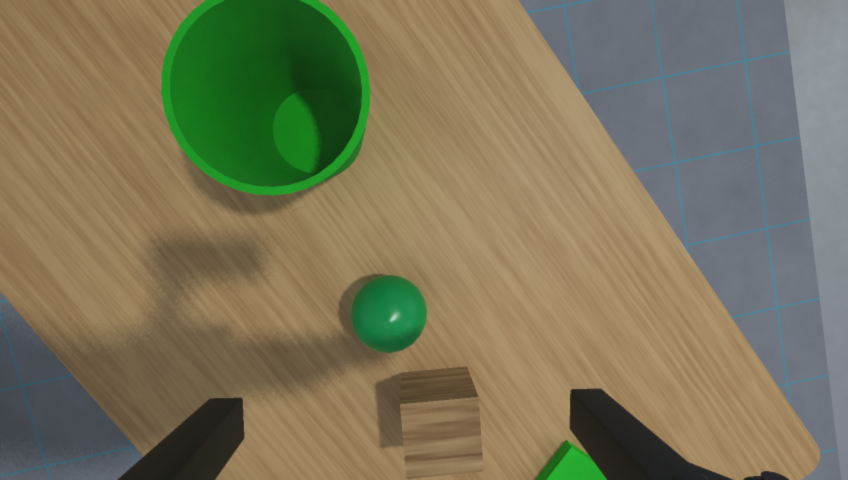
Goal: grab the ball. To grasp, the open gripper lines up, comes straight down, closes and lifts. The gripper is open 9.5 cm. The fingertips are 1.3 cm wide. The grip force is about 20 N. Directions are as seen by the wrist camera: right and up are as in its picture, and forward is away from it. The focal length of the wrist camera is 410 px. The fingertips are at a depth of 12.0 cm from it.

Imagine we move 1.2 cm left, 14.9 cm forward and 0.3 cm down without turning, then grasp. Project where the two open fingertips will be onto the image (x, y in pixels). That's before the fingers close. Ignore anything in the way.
[325, 323] and [470, 320]

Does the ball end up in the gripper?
Yes

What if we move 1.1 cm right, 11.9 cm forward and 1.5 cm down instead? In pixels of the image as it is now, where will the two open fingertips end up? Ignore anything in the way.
[353, 355] and [516, 351]

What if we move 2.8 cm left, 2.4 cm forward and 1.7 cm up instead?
[191, 338] and [465, 332]
